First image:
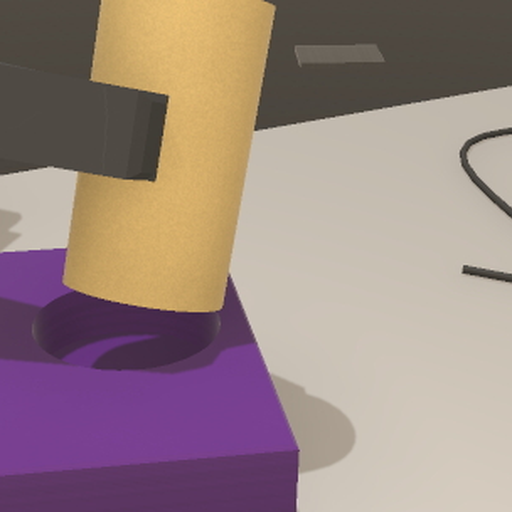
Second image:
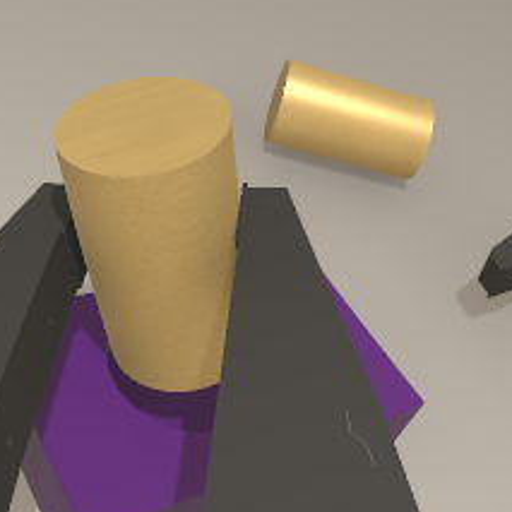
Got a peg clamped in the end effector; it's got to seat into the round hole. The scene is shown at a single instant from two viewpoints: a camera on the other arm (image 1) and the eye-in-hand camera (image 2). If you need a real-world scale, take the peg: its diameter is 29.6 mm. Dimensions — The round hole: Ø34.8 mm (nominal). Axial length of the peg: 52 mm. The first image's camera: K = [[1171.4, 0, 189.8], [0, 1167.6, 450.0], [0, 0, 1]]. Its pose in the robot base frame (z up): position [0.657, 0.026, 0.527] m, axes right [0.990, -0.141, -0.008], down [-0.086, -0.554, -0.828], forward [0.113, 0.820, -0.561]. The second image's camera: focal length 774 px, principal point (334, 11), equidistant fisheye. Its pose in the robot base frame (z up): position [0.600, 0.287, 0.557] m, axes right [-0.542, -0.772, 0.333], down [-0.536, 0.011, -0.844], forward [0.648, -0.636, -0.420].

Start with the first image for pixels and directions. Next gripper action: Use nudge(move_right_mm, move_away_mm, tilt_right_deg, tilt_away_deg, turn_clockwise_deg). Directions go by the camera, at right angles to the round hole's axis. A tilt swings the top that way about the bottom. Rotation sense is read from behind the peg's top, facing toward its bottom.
nudge(-3.3, -1.5, -11, -17, 0)
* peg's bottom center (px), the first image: (143, 293)
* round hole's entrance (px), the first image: (126, 323)
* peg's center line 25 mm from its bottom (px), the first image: (164, 154)
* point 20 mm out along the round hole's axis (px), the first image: (121, 221)
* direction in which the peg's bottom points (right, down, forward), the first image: [-0.17, 0.95, 0.28]
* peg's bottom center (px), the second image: (182, 334)
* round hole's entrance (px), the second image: (189, 360)
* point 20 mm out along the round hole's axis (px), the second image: (212, 302)
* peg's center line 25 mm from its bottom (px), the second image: (164, 246)
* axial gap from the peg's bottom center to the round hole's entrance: 5.3 mm
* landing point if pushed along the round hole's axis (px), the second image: (177, 349)
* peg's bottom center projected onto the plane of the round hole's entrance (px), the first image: (143, 318)

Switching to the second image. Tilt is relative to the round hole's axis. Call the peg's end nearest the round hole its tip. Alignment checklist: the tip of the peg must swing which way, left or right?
left
